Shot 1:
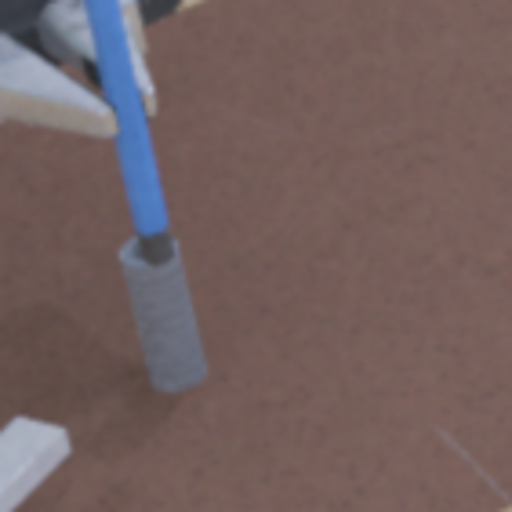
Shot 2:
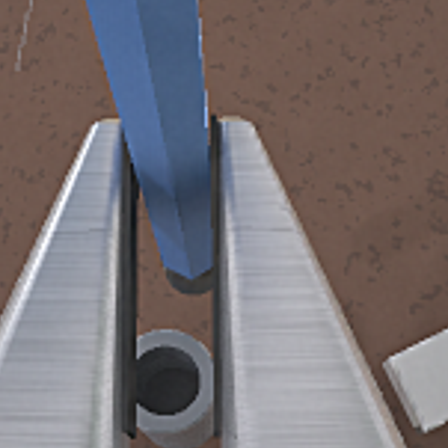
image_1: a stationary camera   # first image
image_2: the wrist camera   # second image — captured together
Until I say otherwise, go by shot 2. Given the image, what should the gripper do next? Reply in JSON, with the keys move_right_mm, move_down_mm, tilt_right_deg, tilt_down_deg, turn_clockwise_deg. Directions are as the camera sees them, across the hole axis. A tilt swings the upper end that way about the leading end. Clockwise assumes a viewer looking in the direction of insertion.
{"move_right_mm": -4.3, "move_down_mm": 15.1, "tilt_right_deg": 1, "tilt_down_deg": 0, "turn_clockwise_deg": 0}
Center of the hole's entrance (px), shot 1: (148, 248)
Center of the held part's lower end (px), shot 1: (159, 259)
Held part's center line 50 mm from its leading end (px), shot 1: (121, 90)
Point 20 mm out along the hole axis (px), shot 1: (132, 184)
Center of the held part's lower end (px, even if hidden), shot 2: (194, 268)
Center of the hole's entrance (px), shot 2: (165, 380)
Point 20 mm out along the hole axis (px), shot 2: (154, 359)
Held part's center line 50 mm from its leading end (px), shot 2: (168, 132)
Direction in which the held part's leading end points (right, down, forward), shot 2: [0.02, 0.39, 0.92]
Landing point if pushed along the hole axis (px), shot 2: (195, 279)
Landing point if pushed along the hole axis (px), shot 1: (164, 278)
